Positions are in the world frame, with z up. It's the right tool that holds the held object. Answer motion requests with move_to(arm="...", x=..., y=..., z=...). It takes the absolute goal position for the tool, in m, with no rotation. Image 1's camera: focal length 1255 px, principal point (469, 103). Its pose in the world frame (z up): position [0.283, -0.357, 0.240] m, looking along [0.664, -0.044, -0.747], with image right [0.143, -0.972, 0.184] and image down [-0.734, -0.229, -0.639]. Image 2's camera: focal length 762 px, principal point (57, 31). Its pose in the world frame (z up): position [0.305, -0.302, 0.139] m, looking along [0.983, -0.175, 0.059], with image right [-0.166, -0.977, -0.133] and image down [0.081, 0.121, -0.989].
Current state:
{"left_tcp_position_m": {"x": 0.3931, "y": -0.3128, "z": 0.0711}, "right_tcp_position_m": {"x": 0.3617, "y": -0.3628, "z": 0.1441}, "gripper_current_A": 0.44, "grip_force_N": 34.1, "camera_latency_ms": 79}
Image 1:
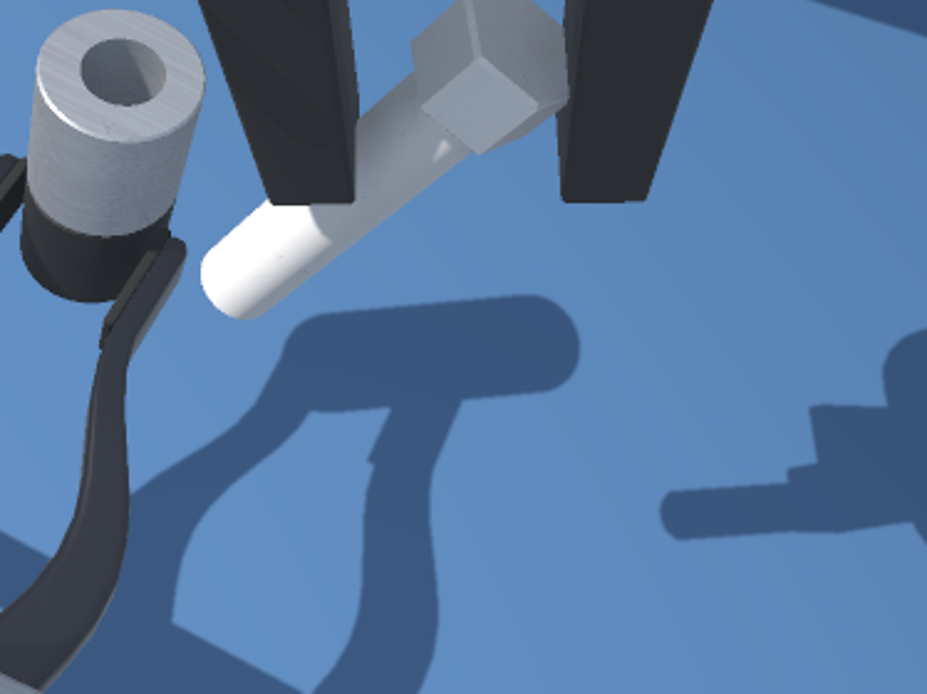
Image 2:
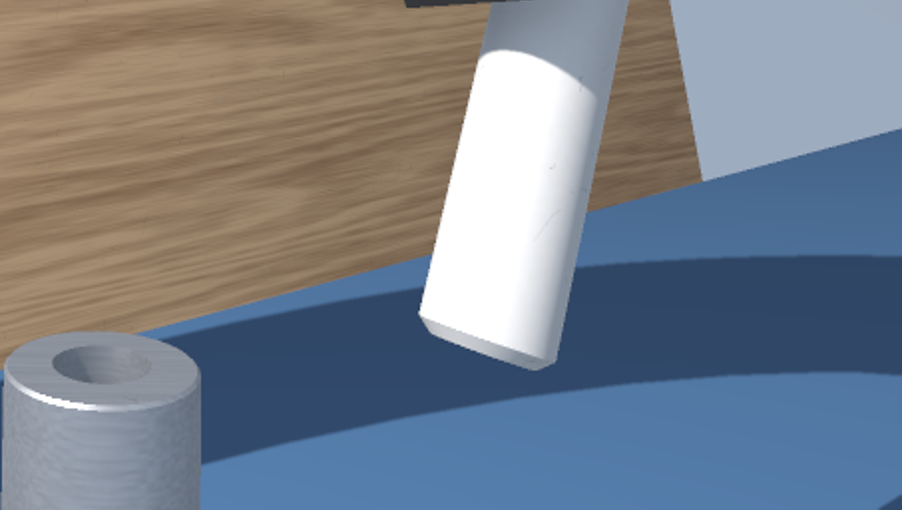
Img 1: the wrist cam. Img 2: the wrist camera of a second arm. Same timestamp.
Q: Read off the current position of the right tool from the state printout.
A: {"x": 0.3617, "y": -0.3628, "z": 0.1441}
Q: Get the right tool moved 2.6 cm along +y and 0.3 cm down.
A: move_to(arm="right", x=0.3617, y=-0.3368, z=0.1411)
